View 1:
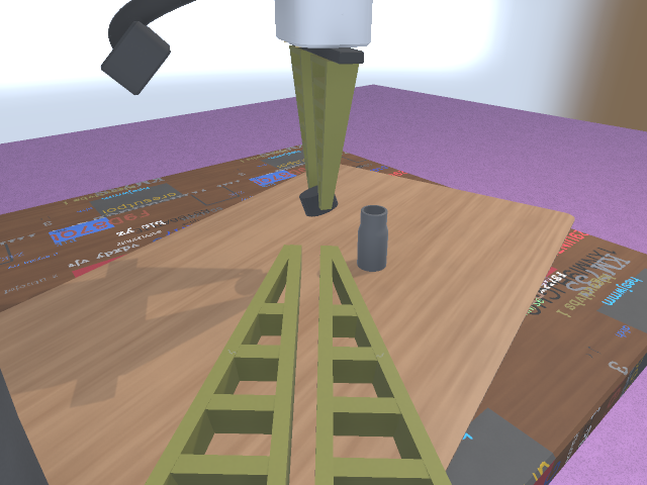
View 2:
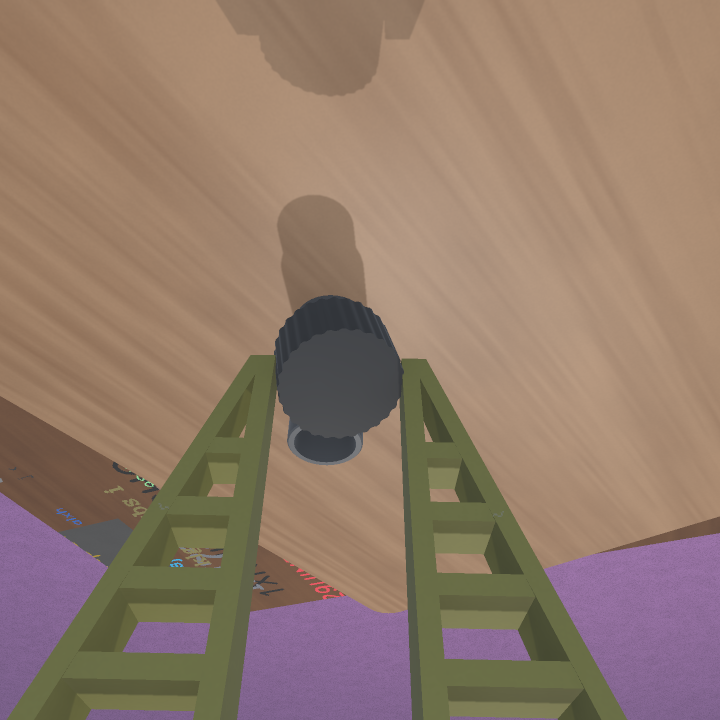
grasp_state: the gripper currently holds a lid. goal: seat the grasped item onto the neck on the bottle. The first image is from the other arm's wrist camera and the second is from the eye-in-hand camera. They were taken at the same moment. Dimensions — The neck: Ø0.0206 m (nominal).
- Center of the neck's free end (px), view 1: [374, 210]
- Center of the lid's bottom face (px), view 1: [322, 209]
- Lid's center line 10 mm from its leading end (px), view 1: [317, 196]
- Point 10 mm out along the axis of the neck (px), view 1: [374, 198]
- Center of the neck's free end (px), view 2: [325, 444]
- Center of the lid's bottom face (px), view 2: [332, 350]
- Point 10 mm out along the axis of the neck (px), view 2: [323, 475]
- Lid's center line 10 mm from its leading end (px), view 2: [338, 373]
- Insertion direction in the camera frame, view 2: [0.01, -0.71, 0.71]
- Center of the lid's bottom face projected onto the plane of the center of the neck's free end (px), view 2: [333, 334]
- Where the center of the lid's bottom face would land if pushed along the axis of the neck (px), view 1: [322, 215]
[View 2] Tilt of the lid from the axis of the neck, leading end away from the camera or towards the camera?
Away
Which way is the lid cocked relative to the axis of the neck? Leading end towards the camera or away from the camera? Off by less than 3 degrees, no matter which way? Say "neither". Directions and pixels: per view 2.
Away
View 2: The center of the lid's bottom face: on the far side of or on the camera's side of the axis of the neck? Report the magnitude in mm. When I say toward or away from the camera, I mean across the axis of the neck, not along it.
Camera's side, 41.0 mm
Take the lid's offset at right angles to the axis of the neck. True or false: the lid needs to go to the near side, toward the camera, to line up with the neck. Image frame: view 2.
False
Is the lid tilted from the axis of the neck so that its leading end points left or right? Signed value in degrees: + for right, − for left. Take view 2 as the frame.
-8
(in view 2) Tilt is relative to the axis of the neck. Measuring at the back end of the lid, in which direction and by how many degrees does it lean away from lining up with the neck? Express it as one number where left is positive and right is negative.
-8°
